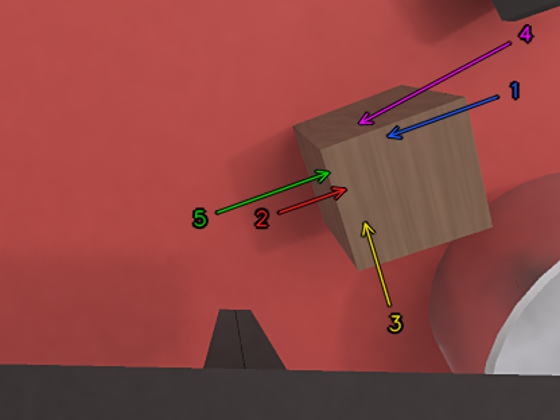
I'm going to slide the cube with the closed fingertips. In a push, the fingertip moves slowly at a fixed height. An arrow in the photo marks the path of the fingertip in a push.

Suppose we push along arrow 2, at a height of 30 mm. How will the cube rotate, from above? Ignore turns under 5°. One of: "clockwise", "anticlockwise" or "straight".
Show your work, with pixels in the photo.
The push goes from [279, 212] to [344, 189].
In the photo, it goes mostly right.
The center of mass is at [381, 170]. Projected to the push's height, it's at [387, 174].
The push's line passes through the center of mass.
Pushing right, through the center of mass, slides it with almost no turn.
Answer: straight
